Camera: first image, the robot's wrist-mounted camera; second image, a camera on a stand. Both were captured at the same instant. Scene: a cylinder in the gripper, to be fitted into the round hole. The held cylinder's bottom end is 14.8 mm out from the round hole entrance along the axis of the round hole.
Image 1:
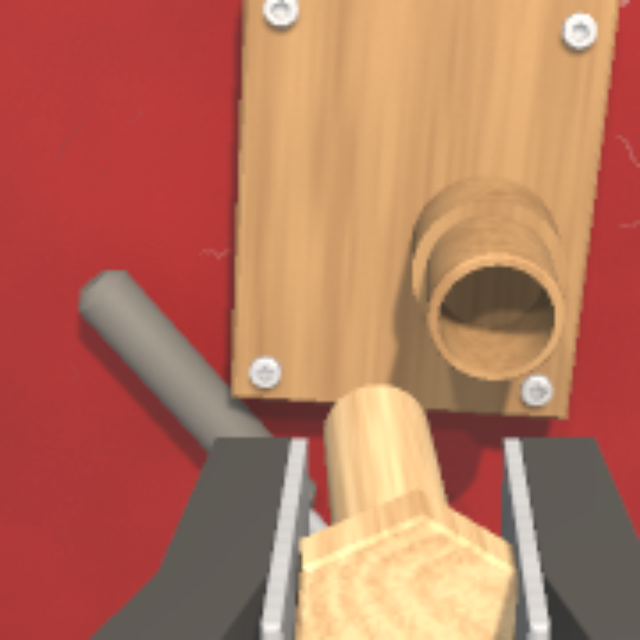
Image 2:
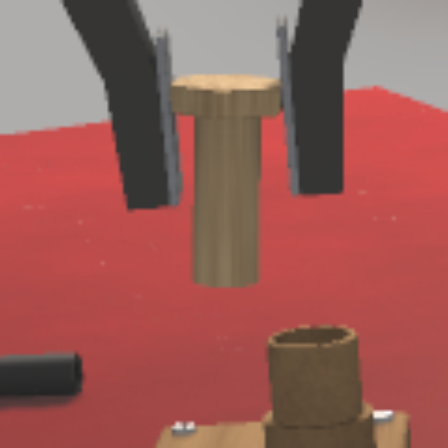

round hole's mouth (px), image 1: (496, 320)
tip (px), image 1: (376, 432)
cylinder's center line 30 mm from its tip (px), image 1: (399, 572)
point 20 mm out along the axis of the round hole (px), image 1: (507, 388)
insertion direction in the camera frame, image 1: [0.00, -0.33, 0.94]
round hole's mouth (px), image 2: (311, 336)
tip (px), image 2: (225, 280)
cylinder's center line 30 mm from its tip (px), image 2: (227, 130)
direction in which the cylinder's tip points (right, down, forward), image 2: [-0.02, 0.98, 0.21]
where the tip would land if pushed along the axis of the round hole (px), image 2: (232, 353)
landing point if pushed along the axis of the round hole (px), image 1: (378, 379)
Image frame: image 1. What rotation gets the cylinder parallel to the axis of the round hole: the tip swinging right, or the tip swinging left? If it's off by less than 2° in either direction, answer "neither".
right
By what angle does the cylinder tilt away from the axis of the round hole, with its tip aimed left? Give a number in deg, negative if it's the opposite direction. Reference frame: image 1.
6
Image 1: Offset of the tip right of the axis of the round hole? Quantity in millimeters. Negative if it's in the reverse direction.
-16.2
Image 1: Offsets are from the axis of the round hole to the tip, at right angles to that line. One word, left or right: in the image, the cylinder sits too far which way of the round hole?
left
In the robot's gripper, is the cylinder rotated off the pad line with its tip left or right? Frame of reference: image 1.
left
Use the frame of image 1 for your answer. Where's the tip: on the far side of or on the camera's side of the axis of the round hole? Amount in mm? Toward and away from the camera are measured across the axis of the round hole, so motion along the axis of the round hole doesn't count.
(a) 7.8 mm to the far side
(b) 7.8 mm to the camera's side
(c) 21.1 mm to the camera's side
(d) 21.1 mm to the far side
a
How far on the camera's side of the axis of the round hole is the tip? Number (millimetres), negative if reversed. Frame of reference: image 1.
-7.8
